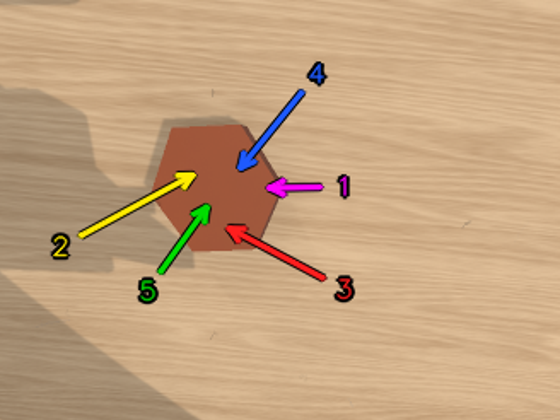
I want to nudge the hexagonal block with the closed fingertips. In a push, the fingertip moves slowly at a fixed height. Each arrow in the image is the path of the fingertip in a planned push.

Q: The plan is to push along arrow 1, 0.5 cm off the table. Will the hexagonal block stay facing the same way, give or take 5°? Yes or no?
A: Yes
